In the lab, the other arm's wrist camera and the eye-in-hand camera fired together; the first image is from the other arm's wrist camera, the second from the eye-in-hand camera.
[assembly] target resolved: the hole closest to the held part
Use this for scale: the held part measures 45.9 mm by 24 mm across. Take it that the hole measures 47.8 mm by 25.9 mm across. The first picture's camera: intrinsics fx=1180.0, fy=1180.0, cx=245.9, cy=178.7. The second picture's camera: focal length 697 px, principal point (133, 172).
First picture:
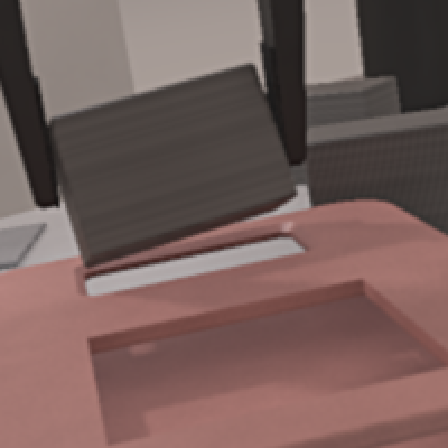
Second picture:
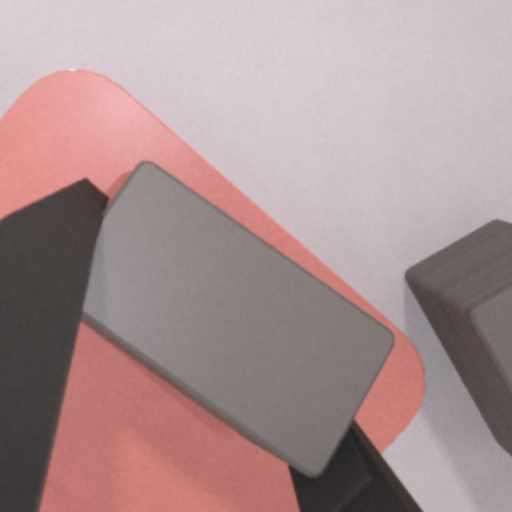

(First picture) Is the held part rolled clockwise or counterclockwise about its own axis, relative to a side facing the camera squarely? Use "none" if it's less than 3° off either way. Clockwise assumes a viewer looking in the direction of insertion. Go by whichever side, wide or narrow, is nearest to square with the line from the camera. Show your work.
Across its leading end, its midline runs from (90, 264) to (285, 204)
Square to the camera, that would run from (91, 265) to (287, 202)
So it's rolled about 10° counterclockwise
Final answer: counterclockwise
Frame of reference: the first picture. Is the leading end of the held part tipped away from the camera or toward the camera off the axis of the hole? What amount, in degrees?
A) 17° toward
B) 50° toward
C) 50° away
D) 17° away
A
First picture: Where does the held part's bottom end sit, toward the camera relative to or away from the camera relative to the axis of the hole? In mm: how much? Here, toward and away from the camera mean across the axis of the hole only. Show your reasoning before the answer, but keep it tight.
The first picture: leading end at (189, 233), hole at (194, 256)
The second picture: leading end at (186, 315), hole at (184, 307)
Let g be the gap along the axis, d the offset away from the first picture's camera, and s the offset to the right in the first picture
s ≈ 0.0 mm
In the first picture it looks 5.1 mm out along the axis: 0.97 g + 0.24 d = 5.1
In the second picture it looks 0.0 mm across the axis (right is positive): 0.88 d + 0.48 s = 0.0
Solving: g = 5.3 mm, d = 0.0 mm
Final answer: 0.0 mm
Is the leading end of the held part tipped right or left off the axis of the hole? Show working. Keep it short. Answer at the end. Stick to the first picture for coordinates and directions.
Leading end at (189, 233)
30 mm back along its center line: (148, 103)
If it were straight, that would be at (165, 97)
The difference has a component of 18.2 px left
At about 4.66 px/mm, that's 18.2 / 4.66 = 3.9 mm
Its rear end leans asin(3.9 / 30) = 7° that way, so its leading end points right
Final answer: right
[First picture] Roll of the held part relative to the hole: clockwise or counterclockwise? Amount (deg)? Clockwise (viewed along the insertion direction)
5° counterclockwise
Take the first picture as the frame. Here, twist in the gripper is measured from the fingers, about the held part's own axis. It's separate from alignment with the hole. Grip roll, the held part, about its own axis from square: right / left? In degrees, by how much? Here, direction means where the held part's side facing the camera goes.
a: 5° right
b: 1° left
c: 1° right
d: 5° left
a
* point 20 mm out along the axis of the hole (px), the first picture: (177, 167)
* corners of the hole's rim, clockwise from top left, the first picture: (81, 265), (287, 223), (314, 246), (88, 294)
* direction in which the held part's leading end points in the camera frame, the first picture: [0.31, 0.95, -0.10]
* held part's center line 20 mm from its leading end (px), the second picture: (211, 314)
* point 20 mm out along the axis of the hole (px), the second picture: (193, 342)
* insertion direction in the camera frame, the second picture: [0.00, -0.10, 1.00]
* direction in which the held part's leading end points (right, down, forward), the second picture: [-0.13, 0.20, 0.97]
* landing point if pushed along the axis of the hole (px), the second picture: (184, 307)
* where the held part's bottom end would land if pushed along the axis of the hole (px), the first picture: (194, 256)
